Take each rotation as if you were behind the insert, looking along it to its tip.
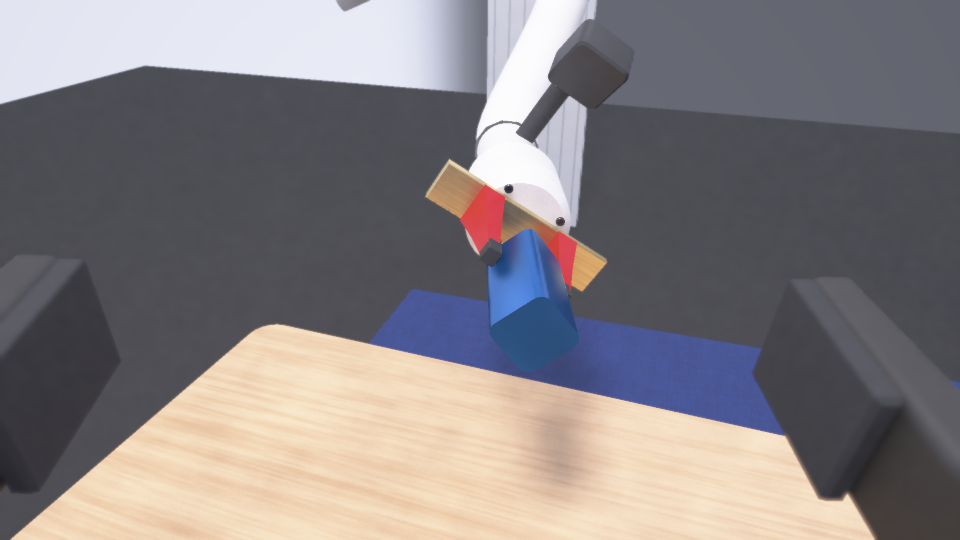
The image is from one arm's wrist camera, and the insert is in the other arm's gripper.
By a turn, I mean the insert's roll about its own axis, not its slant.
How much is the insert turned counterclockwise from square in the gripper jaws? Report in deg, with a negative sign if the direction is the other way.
20
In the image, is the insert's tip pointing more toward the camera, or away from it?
Toward
